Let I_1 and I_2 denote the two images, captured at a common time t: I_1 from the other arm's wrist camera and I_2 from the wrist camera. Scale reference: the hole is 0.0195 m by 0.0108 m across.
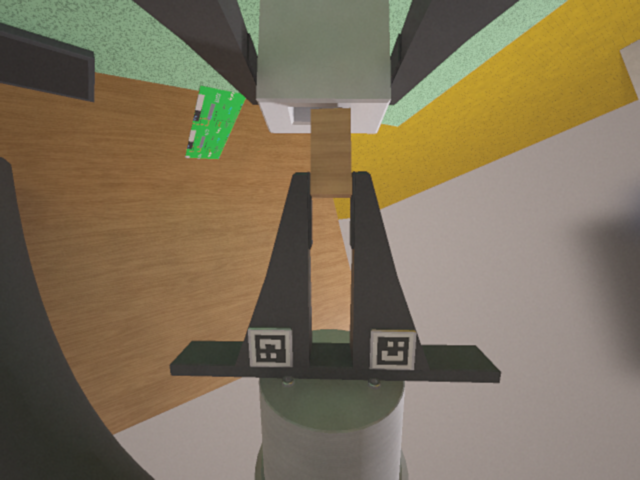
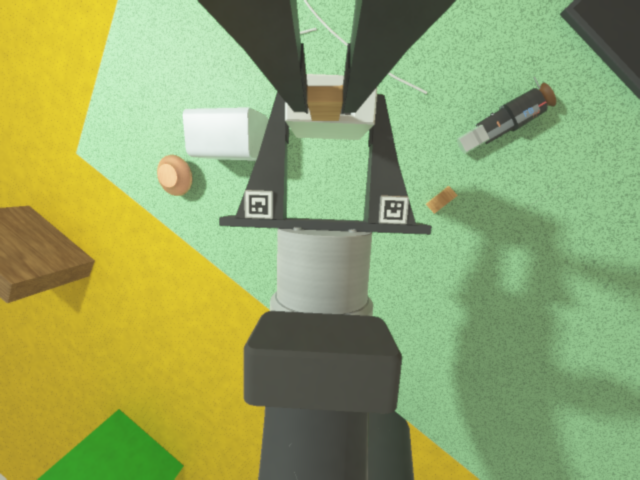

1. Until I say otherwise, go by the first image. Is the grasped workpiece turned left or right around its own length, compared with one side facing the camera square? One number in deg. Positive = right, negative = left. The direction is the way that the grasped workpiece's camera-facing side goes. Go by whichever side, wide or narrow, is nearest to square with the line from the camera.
0
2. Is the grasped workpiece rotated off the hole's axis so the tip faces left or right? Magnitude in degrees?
left, 1°
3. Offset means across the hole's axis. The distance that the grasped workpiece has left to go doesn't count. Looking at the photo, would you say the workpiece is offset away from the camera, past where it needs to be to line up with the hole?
No
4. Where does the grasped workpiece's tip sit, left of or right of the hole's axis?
right
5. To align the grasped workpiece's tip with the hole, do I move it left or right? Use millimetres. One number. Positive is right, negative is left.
-6
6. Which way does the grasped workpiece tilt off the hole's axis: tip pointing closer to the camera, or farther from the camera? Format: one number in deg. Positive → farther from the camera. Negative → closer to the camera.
-2
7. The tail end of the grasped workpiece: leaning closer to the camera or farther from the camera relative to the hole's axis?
farther
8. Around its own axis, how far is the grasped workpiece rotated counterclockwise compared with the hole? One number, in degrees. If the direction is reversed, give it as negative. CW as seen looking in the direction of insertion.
2
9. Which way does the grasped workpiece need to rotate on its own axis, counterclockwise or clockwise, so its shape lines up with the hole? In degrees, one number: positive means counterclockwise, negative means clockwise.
-2
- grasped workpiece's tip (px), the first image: (330, 113)
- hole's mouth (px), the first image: (315, 116)
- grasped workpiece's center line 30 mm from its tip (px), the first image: (331, 189)
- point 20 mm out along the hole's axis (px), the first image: (314, 163)
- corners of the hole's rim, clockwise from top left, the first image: (290, 108), (340, 108), (338, 123), (293, 123)
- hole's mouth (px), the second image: (336, 103)
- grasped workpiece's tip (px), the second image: (325, 114)
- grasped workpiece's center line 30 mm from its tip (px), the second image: (325, 95)
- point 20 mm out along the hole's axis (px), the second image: (338, 91)
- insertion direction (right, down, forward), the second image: [0.01, -0.24, 0.97]
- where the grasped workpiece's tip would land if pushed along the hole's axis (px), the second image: (325, 115)
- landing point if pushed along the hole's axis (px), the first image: (330, 106)
